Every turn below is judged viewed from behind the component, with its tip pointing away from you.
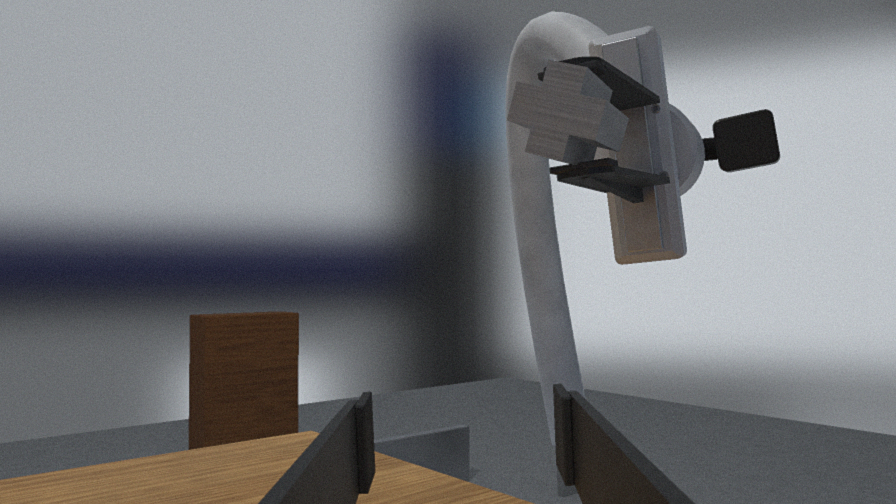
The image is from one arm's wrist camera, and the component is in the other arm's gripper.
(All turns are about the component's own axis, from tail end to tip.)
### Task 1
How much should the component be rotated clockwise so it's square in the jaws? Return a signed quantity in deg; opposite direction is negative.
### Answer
22.6
